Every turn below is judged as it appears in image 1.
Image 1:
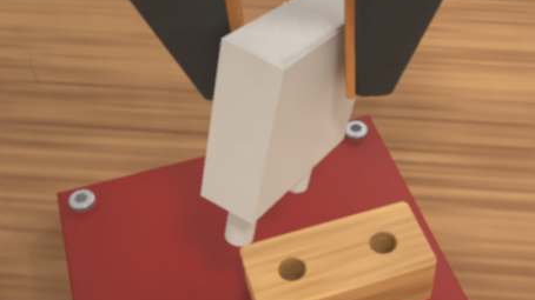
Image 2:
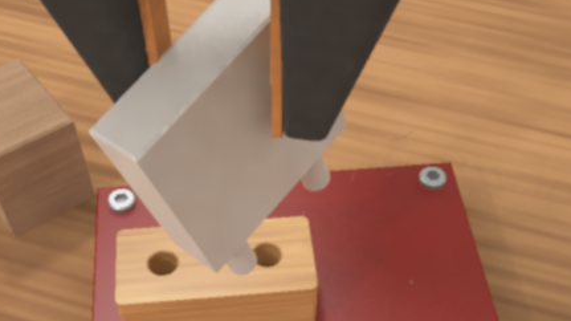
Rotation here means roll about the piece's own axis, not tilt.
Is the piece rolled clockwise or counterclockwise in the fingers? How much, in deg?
30° clockwise

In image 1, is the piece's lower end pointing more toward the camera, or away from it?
away

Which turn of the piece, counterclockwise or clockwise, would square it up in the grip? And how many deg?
30° counterclockwise
